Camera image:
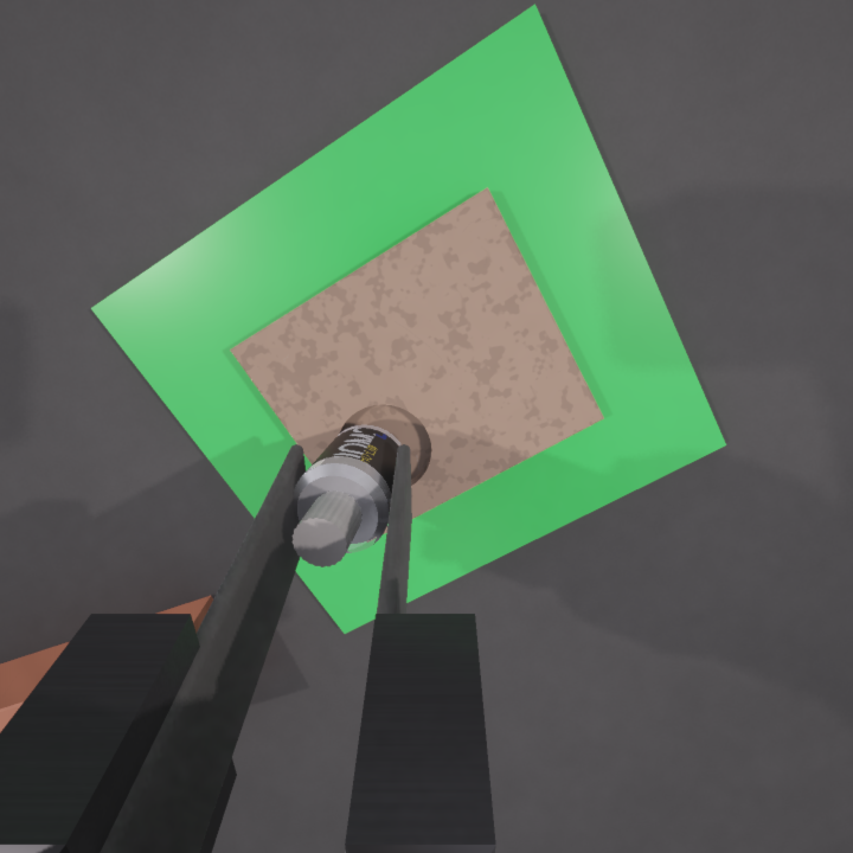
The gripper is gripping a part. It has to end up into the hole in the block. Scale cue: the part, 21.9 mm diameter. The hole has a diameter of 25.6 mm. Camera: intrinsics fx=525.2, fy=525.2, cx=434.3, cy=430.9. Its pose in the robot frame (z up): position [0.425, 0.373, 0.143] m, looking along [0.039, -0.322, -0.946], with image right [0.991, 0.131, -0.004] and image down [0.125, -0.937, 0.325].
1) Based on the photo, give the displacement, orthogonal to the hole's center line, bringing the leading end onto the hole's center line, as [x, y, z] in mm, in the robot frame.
[3.5, 3.2, 0.0]

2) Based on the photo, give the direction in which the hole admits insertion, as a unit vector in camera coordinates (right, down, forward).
[0.00, -0.32, 0.95]

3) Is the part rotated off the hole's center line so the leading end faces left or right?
right

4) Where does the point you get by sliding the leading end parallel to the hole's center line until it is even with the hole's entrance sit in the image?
(370, 459)

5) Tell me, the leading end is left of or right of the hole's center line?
left

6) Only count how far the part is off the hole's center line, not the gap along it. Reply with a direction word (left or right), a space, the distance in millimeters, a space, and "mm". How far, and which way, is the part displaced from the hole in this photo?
left 2.9 mm

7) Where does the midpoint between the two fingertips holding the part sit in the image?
(353, 484)

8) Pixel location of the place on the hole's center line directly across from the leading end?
(383, 451)

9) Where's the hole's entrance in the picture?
(384, 450)

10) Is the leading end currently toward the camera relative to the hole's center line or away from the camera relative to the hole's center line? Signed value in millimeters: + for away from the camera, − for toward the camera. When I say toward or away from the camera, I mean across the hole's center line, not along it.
+3.7

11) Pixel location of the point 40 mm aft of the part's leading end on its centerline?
(323, 537)

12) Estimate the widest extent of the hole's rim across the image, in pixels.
95 px

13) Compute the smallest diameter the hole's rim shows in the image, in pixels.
87 px

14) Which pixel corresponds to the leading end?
(369, 461)

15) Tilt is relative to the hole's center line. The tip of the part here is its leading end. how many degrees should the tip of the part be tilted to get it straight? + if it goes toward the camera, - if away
-2°

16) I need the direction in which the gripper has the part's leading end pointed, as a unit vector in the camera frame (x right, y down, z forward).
[0.11, -0.32, 0.94]

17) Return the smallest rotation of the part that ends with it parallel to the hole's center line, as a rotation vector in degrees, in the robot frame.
[-1, 6, 0]
